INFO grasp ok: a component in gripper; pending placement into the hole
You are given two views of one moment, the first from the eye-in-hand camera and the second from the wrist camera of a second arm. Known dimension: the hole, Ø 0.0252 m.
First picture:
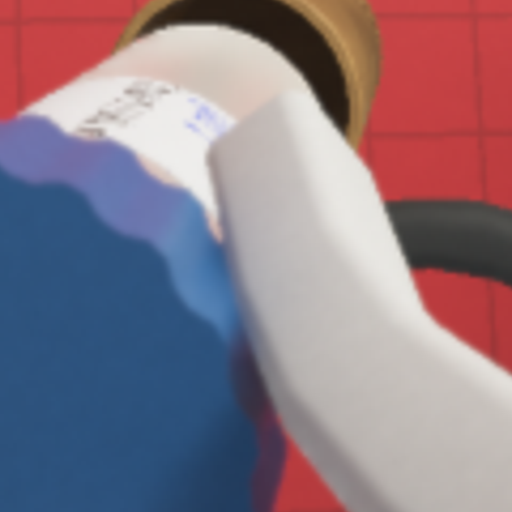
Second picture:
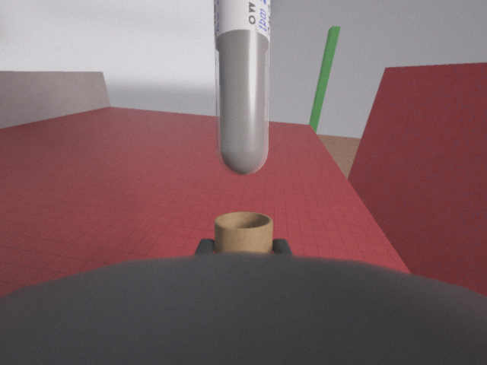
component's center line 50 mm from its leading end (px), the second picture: [242, 61]
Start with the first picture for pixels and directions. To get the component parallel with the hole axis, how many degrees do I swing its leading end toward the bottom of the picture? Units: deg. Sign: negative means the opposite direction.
0.1
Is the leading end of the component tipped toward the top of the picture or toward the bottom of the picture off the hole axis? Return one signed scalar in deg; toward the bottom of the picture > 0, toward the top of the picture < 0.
-0.1
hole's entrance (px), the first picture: [230, 106]
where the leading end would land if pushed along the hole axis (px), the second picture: [242, 219]
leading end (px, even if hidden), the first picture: [214, 137]
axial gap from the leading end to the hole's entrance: 21.2 mm
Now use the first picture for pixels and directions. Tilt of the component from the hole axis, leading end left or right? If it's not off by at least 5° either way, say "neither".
neither
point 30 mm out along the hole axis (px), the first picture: [196, 145]
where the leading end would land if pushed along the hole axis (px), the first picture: [236, 110]
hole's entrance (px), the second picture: [243, 219]
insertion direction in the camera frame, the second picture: [0.00, 0.99, 0.12]
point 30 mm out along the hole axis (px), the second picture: [243, 156]
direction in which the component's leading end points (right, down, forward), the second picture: [0.00, 0.99, 0.12]
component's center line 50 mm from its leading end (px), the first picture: [139, 230]
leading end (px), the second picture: [242, 175]
